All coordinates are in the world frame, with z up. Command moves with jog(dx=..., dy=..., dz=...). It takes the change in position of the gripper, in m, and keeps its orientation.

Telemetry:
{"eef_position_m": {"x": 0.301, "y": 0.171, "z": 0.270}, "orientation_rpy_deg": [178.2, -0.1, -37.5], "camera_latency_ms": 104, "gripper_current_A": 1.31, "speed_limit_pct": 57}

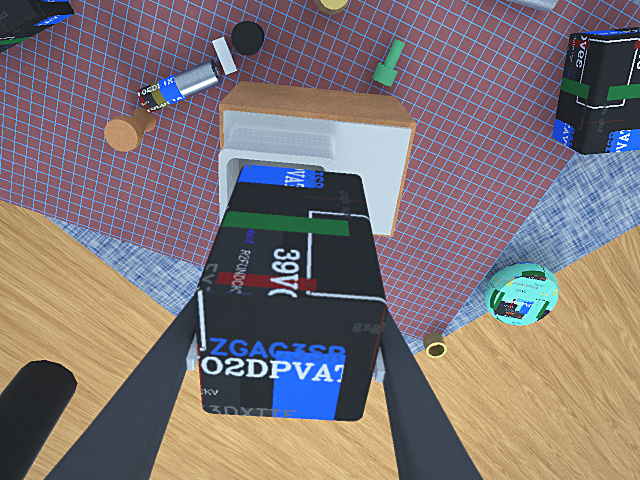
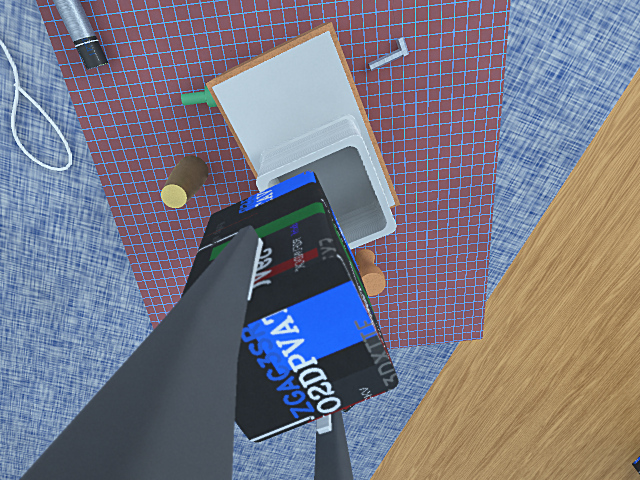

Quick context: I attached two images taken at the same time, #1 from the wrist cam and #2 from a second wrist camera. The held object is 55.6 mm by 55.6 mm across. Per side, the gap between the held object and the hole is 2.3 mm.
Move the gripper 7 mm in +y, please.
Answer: jog(dx=0.000, dy=0.007, dz=0.000)
